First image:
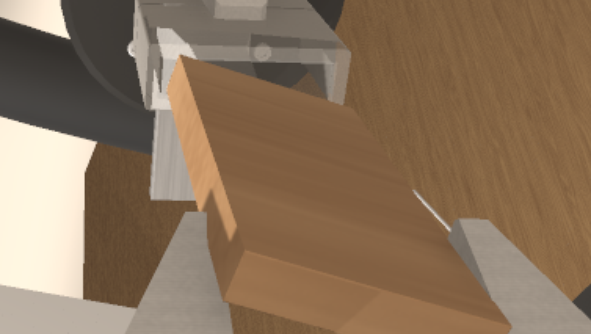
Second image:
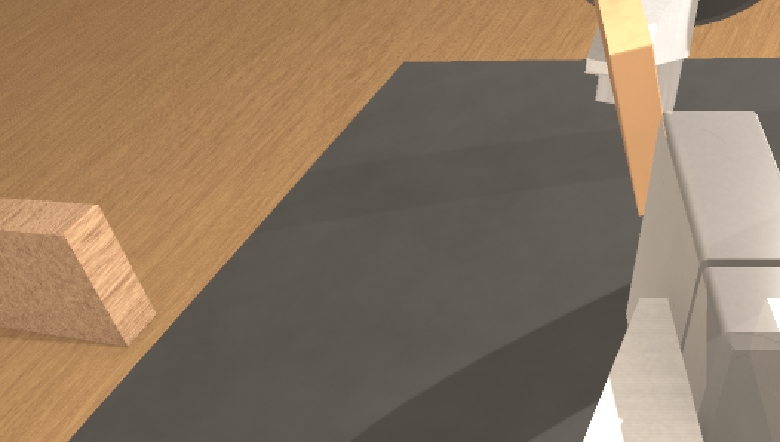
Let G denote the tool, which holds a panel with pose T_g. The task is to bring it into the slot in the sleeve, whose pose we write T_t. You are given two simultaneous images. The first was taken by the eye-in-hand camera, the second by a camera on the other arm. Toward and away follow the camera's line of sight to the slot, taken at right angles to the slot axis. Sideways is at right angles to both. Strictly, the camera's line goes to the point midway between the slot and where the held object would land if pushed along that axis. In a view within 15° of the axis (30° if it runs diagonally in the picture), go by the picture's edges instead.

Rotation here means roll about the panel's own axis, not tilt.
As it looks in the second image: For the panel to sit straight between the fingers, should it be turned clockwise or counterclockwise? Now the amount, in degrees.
clockwise, 16 deg
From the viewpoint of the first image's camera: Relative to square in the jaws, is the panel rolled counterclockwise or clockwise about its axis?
clockwise
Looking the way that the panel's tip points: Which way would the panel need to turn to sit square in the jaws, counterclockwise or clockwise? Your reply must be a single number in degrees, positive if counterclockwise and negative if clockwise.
16
